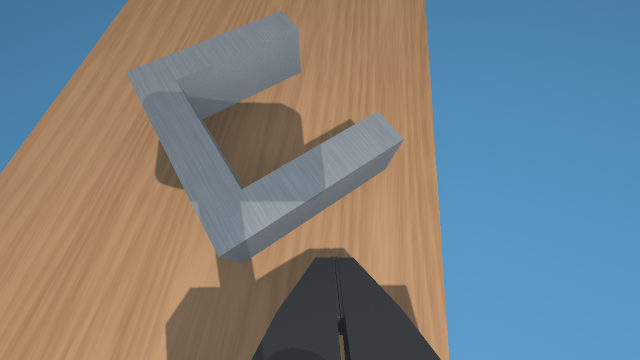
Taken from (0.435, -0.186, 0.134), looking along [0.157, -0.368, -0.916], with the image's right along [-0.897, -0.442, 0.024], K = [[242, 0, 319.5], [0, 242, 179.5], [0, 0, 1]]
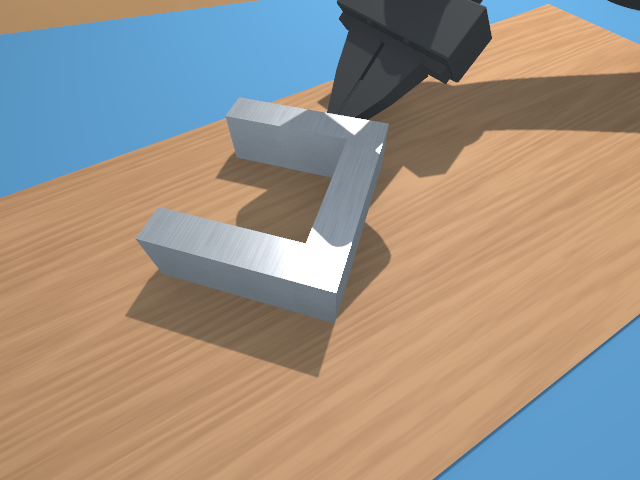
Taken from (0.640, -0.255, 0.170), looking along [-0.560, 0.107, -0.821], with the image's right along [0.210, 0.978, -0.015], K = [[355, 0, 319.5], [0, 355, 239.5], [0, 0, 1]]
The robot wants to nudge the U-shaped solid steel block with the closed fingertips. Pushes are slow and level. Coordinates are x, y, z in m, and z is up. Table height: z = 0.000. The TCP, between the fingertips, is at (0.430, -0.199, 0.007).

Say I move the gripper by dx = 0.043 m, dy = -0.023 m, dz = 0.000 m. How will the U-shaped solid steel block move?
It slides along with almost no turn.
